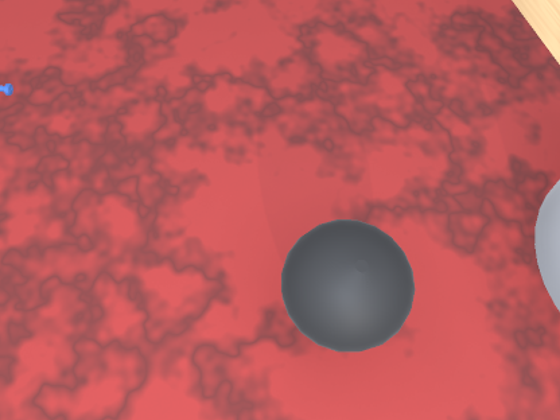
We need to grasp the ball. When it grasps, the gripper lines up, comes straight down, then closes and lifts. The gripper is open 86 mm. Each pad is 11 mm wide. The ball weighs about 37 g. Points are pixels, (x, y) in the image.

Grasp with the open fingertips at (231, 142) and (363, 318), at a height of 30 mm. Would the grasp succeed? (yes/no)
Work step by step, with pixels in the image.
Way in: a finger hits the ball at (380, 307).
Answer: no
